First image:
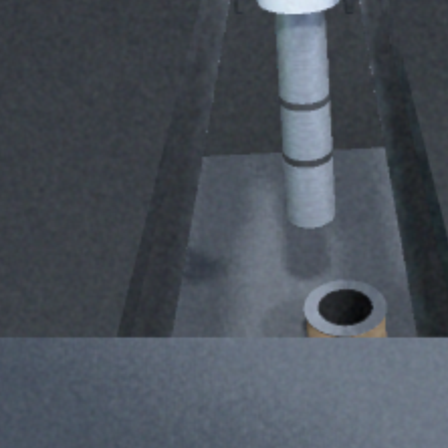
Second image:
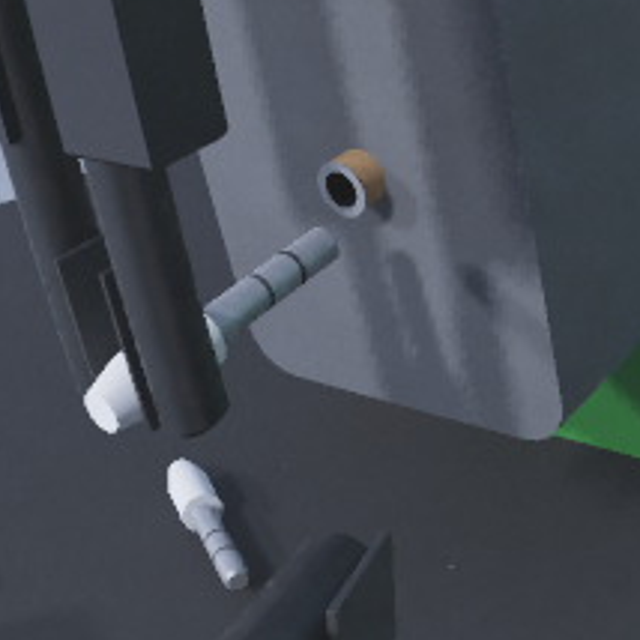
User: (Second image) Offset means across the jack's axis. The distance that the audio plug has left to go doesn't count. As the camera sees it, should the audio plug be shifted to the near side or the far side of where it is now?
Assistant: the far side
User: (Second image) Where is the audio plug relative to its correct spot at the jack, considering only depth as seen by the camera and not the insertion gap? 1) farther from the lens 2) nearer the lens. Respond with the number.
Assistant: 2
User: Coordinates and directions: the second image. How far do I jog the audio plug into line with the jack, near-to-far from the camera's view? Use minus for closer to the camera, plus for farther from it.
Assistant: +0.8 mm
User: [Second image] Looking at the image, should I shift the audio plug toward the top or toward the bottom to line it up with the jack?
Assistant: Shift it toward the top of the image.
